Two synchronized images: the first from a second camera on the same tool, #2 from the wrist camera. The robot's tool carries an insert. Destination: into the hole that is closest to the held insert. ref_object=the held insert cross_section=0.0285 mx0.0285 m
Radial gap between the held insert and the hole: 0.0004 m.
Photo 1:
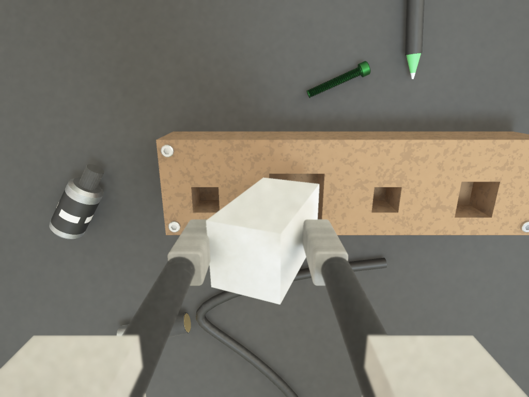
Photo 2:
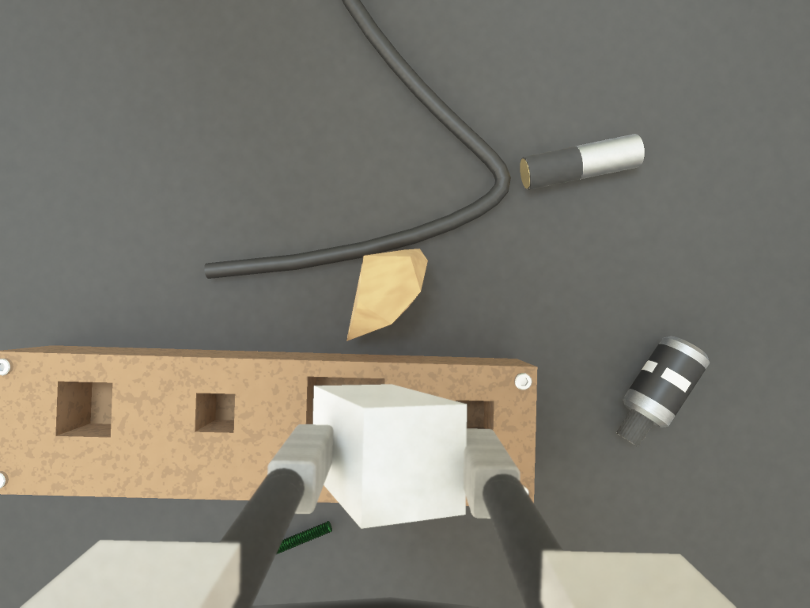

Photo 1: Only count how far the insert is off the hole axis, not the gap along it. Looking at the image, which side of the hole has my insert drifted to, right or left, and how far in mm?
Left, 4.0 mm

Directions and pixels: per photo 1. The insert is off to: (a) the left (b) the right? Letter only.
a

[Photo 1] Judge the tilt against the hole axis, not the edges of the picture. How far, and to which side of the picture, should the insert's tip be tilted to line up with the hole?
22° to the left

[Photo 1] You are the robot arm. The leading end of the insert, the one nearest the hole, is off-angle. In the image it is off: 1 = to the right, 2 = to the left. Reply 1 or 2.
1

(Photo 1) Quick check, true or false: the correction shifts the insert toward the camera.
False

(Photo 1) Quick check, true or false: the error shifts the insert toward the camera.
True

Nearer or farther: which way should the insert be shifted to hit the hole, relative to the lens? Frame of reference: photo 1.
Farther
